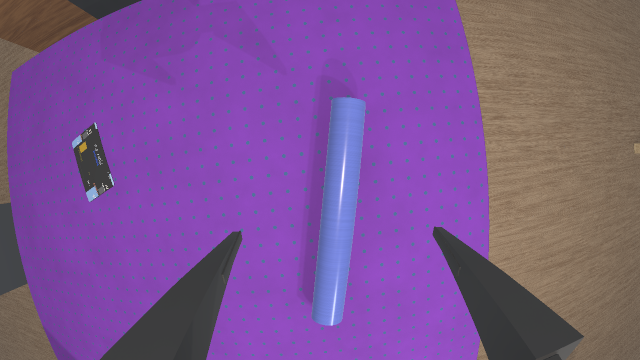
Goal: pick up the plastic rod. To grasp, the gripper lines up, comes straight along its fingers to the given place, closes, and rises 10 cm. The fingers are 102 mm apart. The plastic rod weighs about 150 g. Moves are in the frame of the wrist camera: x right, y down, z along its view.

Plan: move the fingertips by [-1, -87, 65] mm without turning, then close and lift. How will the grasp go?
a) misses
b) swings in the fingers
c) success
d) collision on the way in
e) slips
a

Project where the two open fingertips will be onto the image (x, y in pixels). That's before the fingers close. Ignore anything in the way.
[265, 104] and [398, 103]

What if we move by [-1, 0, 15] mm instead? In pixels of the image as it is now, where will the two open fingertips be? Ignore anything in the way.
[246, 230] and [421, 226]

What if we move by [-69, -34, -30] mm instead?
[100, 168] and [299, 162]

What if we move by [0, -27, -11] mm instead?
[234, 184] and [442, 181]
